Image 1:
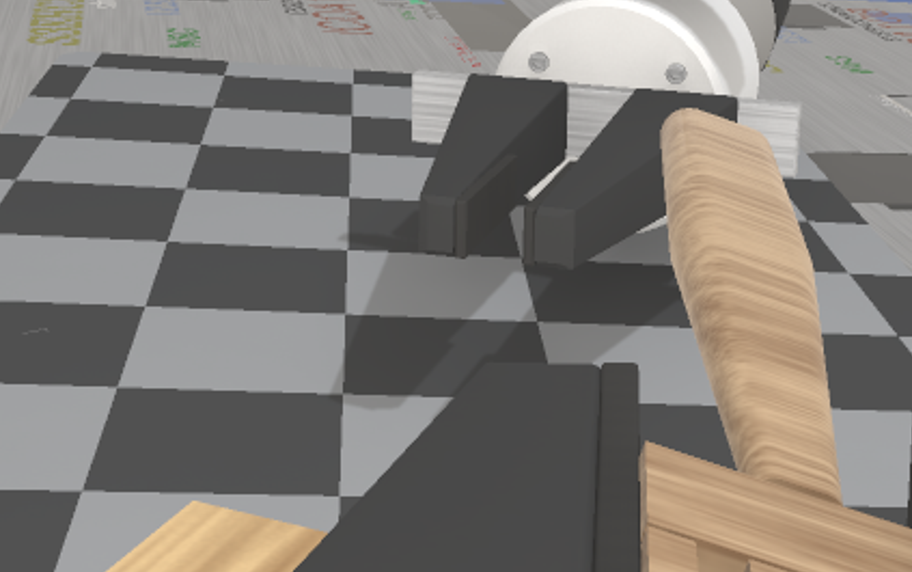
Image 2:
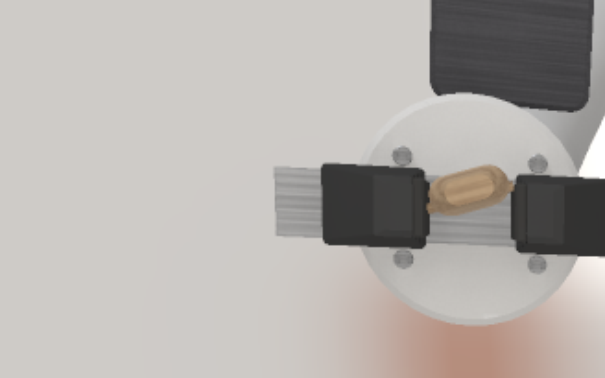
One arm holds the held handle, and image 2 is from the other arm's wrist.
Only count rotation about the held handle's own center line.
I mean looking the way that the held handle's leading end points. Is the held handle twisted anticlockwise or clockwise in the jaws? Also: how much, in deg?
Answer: clockwise, 18°

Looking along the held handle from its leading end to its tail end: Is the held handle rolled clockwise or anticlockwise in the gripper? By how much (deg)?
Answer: anticlockwise, 18°
